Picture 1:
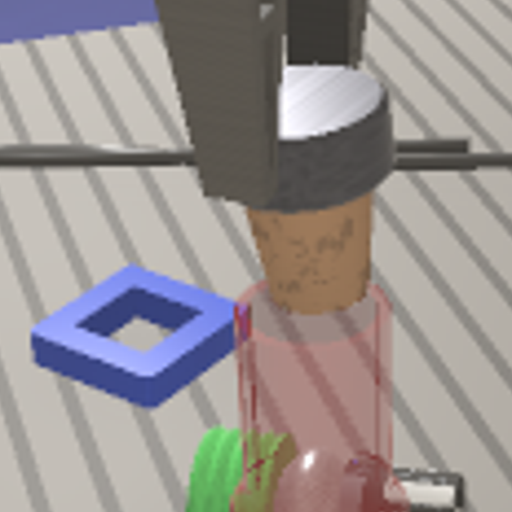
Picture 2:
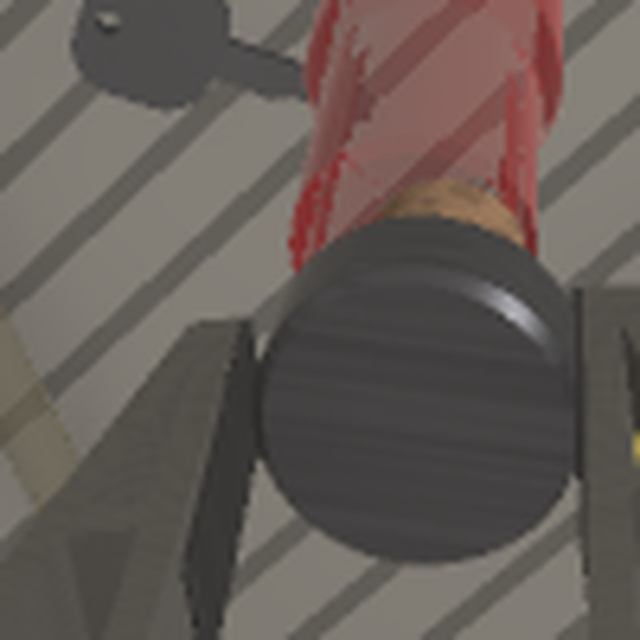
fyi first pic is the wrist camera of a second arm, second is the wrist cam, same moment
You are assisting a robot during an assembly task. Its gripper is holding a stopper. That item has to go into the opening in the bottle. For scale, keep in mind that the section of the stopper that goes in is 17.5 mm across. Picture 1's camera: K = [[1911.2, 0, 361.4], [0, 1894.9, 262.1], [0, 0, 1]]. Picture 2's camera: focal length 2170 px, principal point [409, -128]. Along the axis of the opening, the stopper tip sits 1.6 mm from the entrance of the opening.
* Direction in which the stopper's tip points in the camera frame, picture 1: [0.10, 0.86, 0.50]
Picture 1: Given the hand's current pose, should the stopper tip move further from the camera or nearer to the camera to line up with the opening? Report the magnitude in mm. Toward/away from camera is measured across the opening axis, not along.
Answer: Nearer, 2.8 mm
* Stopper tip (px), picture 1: [320, 288]
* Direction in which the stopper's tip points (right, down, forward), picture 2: [0.10, -0.26, 0.96]
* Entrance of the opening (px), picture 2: [412, 247]
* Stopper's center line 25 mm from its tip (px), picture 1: [299, 127]
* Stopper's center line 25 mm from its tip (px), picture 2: [420, 398]
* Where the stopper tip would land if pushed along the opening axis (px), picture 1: [320, 298]
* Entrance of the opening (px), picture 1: [312, 309]
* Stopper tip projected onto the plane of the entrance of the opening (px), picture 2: [447, 244]
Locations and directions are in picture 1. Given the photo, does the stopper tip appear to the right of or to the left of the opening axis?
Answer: Right
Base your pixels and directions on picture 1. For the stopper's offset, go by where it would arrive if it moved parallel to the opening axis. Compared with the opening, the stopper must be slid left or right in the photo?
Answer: Left
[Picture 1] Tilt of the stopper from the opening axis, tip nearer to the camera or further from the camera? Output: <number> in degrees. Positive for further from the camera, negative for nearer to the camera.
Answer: 0
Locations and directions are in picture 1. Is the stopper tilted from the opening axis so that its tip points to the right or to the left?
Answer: Right
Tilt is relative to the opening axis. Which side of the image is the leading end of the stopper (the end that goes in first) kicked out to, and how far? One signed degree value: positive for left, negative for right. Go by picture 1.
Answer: -5°
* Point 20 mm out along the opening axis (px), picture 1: [308, 180]
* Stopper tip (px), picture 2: [447, 253]
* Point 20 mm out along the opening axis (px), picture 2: [397, 375]
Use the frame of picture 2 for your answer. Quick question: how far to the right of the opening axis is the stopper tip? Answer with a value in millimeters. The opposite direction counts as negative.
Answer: 3.0
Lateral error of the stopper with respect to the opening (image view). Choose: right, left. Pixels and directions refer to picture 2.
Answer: Right
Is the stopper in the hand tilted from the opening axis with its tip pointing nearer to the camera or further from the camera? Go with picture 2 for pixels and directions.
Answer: Further
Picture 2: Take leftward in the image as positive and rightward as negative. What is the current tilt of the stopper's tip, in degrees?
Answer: -2°
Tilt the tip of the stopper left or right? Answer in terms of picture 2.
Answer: Left
